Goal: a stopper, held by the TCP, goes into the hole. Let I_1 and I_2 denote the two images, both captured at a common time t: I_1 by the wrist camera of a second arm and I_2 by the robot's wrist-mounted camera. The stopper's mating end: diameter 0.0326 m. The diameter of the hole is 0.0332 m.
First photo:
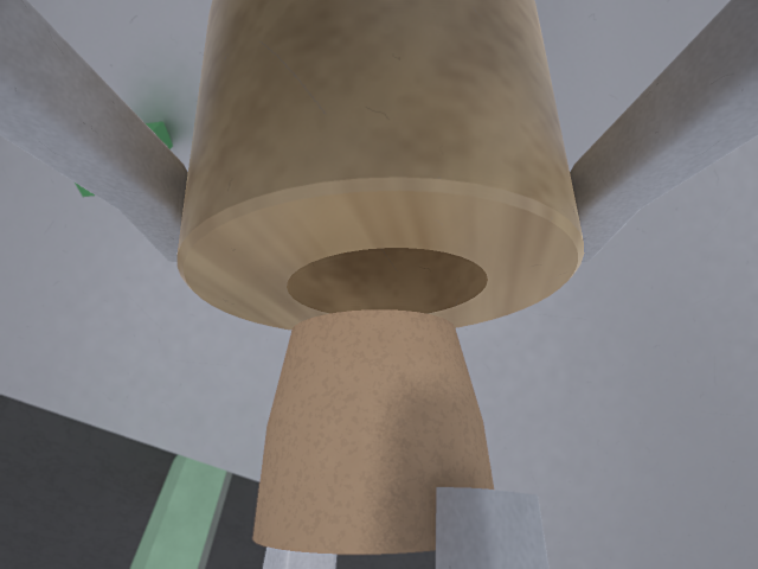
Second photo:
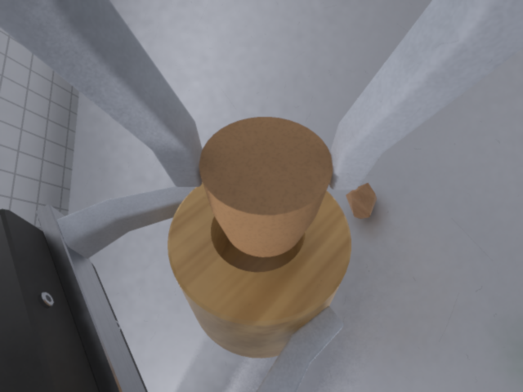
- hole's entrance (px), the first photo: x=387, y=289
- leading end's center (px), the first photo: x=373, y=333
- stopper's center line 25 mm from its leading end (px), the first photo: x=376, y=500
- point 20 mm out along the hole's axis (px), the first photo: x=391, y=412
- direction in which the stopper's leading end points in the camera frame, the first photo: [-0.02, -0.94, 0.34]
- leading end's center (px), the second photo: x=264, y=220
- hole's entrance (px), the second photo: x=258, y=227
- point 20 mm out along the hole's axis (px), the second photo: x=257, y=193
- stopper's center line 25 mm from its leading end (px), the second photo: x=265, y=169
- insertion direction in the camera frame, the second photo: [0.00, 0.61, 0.80]
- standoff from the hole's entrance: 7.3 mm
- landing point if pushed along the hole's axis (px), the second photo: x=263, y=231
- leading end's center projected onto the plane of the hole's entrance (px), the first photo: x=372, y=291

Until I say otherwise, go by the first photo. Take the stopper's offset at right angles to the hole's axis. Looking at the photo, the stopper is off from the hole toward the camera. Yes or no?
No

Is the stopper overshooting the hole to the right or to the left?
left

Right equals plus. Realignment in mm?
2.5 mm

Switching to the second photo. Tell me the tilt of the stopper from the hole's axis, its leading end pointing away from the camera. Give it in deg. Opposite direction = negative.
0
